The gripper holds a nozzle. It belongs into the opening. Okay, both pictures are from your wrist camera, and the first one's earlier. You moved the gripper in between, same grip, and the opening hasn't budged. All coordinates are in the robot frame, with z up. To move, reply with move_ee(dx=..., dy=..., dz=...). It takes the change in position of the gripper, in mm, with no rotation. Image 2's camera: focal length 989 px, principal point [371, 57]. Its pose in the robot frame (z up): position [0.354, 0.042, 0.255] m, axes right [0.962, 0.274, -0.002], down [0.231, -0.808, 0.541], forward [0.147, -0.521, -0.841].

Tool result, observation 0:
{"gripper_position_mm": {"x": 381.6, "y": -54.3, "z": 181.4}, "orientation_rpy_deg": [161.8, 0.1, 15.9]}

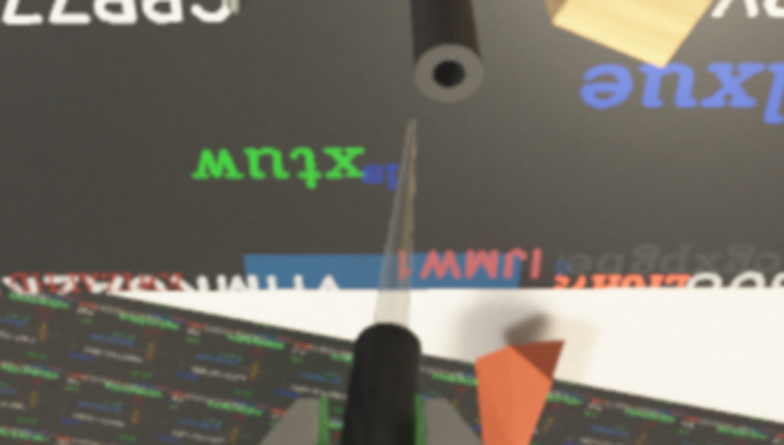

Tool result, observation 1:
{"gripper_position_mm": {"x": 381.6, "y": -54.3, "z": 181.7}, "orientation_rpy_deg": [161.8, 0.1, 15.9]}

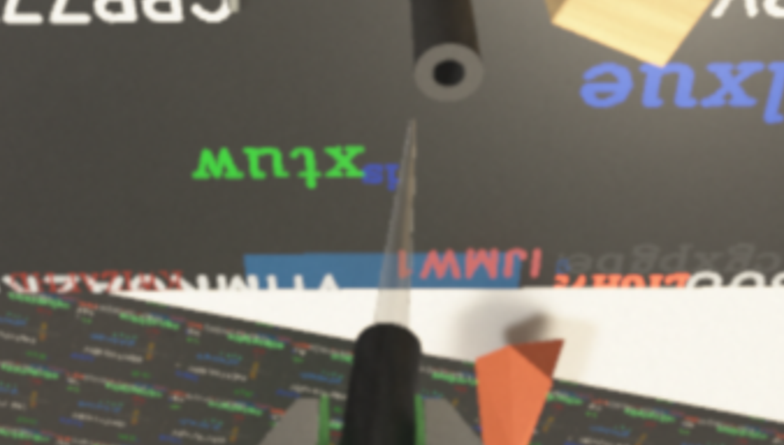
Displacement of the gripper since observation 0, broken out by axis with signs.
{"x": 0.0, "y": 0.0, "z": 0.3}

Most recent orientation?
[161.8, 0.1, 15.9]

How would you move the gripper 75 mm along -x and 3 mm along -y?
move_ee(dx=-75.0, dy=-3.0, dz=0.0)
